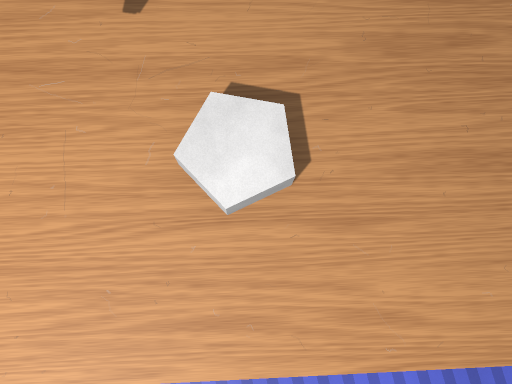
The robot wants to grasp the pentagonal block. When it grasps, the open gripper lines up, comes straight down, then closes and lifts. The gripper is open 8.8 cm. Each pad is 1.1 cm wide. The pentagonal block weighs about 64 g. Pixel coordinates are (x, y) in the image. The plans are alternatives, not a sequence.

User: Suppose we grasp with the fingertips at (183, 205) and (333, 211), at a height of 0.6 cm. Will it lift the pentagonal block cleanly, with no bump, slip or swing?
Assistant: No.

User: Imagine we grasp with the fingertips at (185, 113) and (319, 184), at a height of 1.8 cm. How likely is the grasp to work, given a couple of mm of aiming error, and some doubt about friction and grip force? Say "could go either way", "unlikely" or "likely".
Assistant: likely

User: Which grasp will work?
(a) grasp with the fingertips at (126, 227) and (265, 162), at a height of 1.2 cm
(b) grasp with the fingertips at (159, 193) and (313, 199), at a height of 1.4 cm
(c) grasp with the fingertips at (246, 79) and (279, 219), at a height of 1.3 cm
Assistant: (c)

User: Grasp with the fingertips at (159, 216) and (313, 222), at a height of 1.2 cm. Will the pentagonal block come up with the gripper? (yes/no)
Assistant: no

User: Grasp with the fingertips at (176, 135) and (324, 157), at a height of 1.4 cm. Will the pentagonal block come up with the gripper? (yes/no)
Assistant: yes

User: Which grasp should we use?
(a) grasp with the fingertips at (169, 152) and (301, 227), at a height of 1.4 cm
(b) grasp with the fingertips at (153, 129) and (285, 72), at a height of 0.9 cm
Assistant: (a)

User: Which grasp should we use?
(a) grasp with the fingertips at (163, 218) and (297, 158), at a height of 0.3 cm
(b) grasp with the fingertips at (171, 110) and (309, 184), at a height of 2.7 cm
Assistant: (a)

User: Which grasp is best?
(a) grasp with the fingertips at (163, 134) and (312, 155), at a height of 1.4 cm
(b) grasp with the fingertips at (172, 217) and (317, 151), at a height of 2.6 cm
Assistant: (a)
